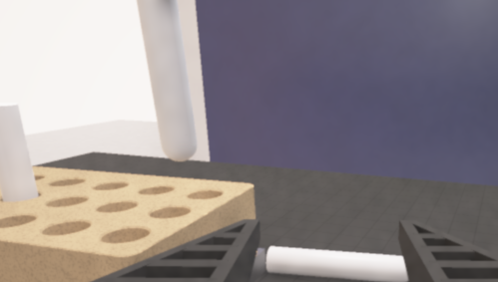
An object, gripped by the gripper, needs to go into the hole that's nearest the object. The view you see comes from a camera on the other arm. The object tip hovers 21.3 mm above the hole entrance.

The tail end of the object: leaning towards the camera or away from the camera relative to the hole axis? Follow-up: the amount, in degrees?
towards, 1.7 degrees
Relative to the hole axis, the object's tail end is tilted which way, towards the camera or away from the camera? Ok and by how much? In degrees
towards, 1.7 degrees
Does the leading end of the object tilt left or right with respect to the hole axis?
right
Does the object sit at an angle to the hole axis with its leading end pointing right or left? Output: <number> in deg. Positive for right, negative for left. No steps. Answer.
2.3
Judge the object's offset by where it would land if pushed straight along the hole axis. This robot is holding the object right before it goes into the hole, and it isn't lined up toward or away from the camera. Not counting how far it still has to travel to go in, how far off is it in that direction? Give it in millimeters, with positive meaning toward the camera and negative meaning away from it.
+3 mm
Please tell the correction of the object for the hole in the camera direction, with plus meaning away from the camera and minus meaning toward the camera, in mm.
+3 mm
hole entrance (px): (170, 211)
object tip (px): (181, 160)
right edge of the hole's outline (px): (190, 209)
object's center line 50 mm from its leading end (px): (160, 23)
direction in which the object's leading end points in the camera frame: [0.03, 0.93, 0.36]
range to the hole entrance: 20.1 cm
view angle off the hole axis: 72.5 degrees
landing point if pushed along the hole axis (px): (187, 211)
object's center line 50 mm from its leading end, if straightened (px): (166, 23)
